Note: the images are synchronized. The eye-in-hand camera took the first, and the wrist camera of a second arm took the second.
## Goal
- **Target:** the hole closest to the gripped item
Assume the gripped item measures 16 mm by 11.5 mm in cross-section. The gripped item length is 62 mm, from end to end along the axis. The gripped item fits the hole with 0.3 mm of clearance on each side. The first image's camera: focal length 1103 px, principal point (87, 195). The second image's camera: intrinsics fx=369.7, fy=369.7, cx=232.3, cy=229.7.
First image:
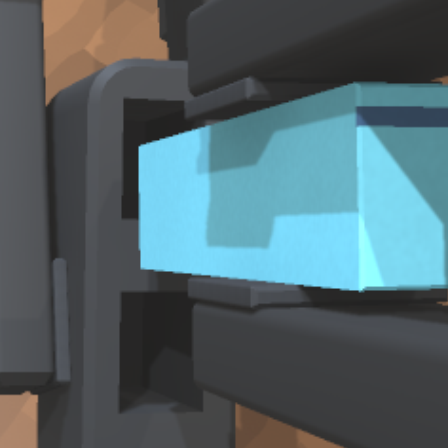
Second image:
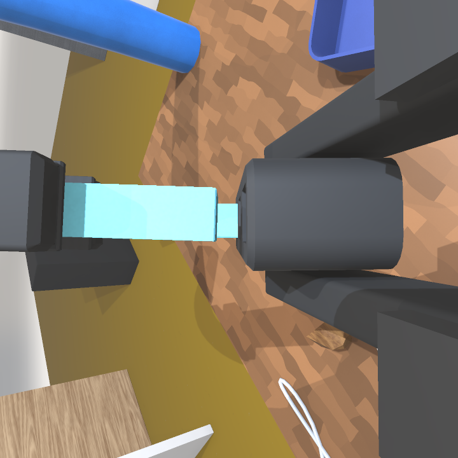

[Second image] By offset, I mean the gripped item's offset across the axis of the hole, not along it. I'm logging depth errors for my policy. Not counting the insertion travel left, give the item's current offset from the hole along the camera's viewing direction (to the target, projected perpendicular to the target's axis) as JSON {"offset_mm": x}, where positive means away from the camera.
{"offset_mm": 7}
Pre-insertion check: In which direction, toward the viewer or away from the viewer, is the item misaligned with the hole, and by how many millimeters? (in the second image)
Away from the viewer, 7 mm
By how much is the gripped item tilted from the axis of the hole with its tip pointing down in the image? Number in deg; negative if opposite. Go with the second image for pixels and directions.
2
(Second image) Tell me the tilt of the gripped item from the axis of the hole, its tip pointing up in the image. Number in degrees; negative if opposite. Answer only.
-2
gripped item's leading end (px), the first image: (180, 206)
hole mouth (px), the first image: (164, 160)
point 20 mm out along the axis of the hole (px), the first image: (220, 148)
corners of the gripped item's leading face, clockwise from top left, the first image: (137, 146), (220, 146), (223, 266), (139, 268)
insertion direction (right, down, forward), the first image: [-0.27, 0.04, 0.96]
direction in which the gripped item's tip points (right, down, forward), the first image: [-0.23, 0.04, 0.97]
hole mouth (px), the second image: (243, 214)
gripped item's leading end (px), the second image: (216, 217)
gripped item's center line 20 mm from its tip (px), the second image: (131, 214)
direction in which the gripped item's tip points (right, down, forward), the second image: [1.00, 0.03, 0.02]
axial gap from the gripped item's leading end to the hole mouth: 6 mm
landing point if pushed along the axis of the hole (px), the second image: (242, 216)
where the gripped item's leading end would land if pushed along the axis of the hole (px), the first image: (165, 208)
